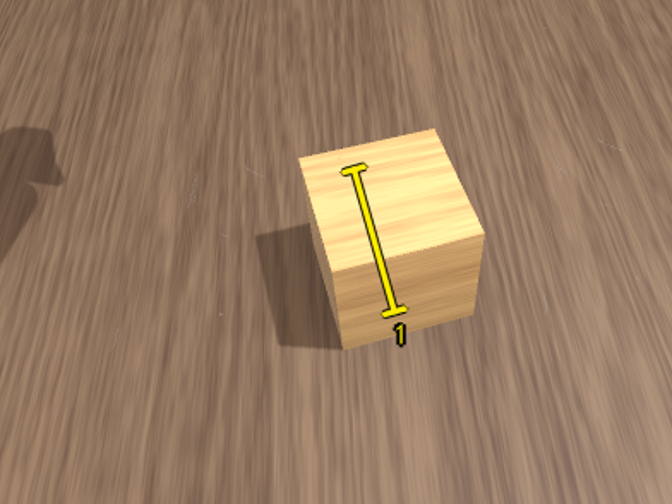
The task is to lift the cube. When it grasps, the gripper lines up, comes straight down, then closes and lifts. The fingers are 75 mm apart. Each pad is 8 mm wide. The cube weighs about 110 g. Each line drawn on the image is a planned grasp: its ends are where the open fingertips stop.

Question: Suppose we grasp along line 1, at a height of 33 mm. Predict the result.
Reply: It's held firmly, and lifts cleanly.
